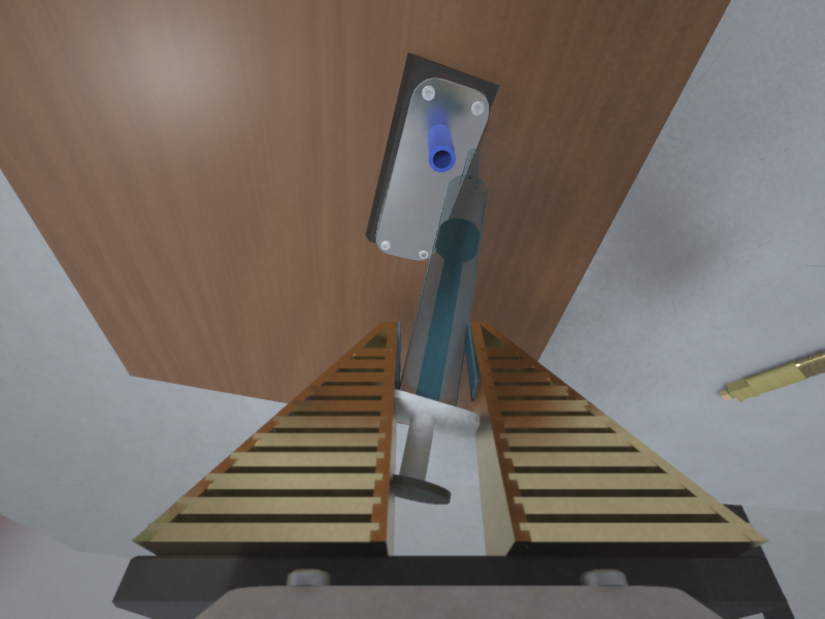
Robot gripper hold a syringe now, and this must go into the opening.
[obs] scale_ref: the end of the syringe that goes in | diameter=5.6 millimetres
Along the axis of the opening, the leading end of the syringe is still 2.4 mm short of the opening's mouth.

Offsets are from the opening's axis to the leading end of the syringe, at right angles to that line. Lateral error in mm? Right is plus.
11.1 mm

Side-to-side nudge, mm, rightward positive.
-11.1 mm

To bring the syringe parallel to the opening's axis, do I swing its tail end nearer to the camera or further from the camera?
nearer

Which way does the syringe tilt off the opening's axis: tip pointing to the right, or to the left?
right
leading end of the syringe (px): (474, 154)
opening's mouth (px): (442, 159)
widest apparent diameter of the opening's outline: 19 px
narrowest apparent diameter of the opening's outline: 18 px
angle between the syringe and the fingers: 16°
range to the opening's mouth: 14.8 cm
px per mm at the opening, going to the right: 2.9
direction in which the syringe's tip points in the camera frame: [0.20, -0.81, 0.55]
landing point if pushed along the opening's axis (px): (473, 151)
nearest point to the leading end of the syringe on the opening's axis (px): (442, 162)
